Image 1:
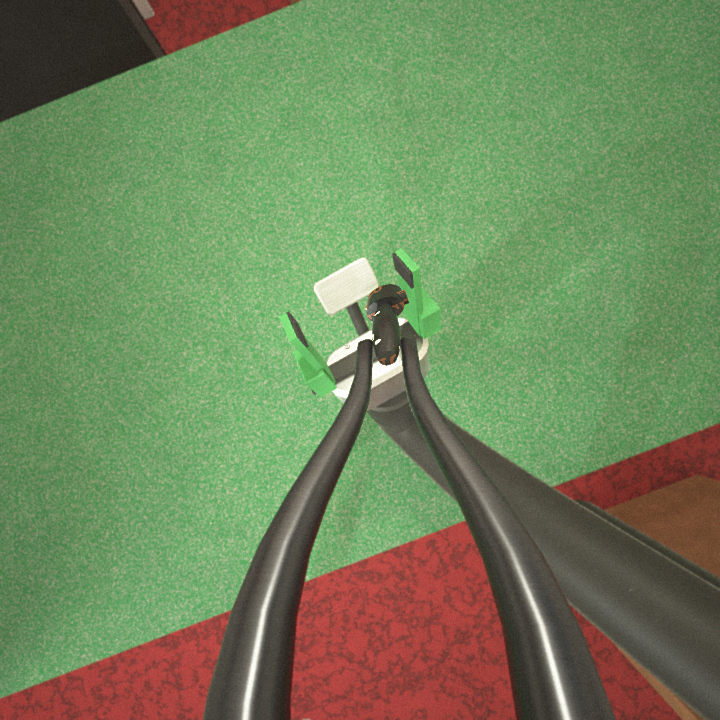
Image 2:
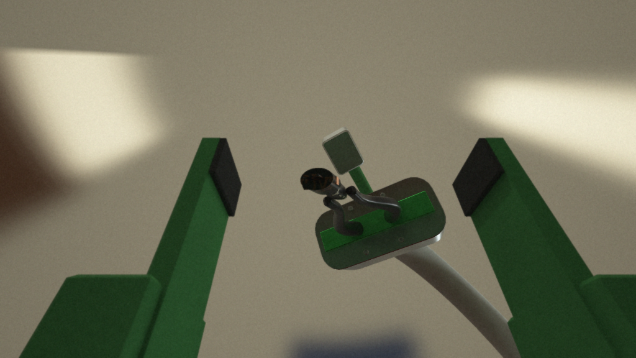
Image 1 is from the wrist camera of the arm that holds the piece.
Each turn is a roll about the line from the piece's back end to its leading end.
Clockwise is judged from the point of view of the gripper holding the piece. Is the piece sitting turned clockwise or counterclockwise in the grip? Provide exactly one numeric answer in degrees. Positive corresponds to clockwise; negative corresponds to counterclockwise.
-19.9
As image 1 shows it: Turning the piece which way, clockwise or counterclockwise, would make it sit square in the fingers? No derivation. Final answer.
clockwise
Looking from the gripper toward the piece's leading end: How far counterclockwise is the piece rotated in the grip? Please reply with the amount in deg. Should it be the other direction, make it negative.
19.9
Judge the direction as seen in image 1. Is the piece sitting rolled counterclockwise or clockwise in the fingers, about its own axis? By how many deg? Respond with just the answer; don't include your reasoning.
counterclockwise, 19.9°
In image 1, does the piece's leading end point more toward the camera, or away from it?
away
